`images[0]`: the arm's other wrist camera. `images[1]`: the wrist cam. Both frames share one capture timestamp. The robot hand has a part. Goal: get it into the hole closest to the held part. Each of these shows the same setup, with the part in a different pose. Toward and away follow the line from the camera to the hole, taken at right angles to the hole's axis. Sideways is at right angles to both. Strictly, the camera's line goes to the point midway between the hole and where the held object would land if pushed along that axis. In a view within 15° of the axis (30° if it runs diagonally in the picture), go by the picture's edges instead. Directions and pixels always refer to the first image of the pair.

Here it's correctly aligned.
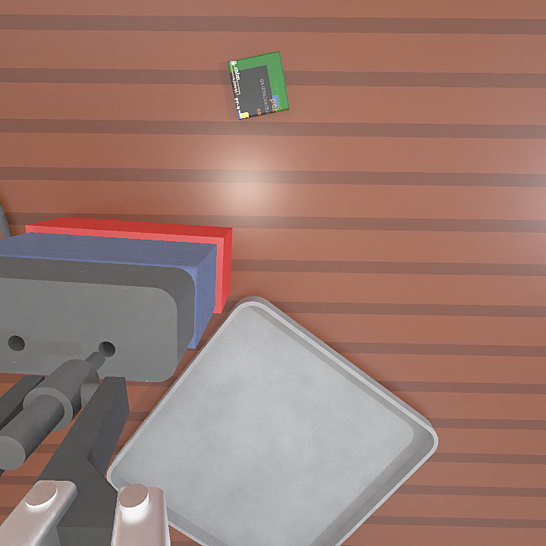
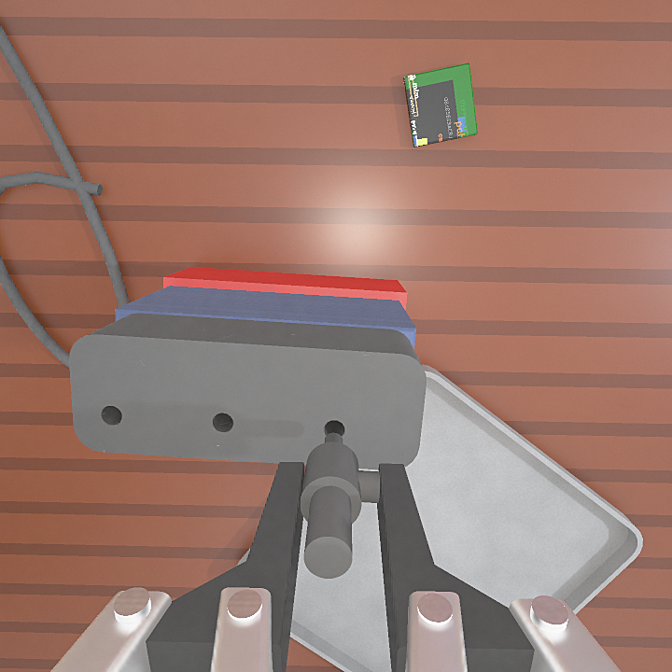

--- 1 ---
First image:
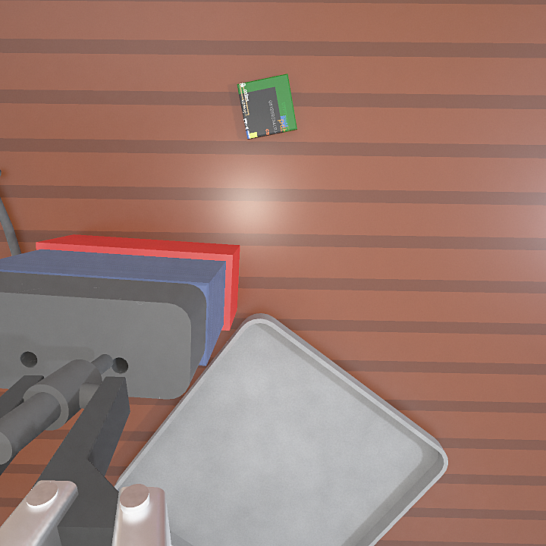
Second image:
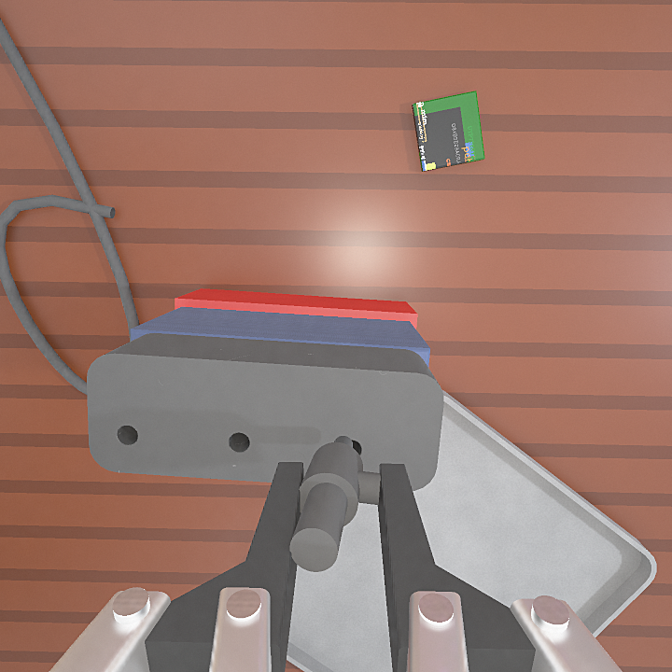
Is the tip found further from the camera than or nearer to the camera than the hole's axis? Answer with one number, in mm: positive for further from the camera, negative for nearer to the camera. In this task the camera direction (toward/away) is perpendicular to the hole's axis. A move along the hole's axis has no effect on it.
-1.2

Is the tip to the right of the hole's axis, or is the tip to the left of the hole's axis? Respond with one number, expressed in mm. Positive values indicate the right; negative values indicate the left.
-3.8
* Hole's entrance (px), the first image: (119, 365)
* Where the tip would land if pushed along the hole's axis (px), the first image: (112, 354)

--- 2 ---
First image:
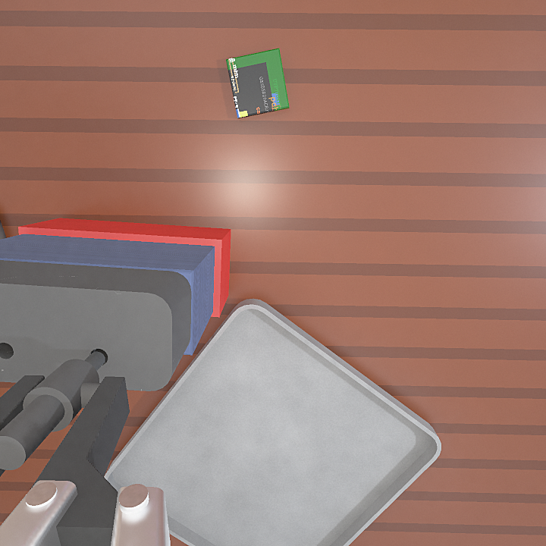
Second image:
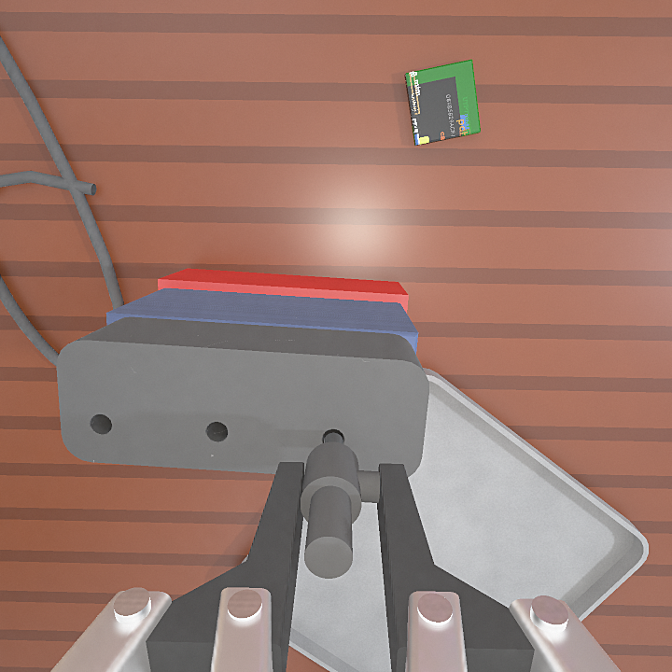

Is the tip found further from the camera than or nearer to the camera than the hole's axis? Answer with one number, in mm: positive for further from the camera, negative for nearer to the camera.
-0.1

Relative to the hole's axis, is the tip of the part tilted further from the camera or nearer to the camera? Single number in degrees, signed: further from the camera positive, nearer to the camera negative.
0

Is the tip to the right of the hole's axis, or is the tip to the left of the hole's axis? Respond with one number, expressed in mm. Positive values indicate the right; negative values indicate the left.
0.0
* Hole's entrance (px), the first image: (98, 357)
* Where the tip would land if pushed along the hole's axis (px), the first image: (99, 357)
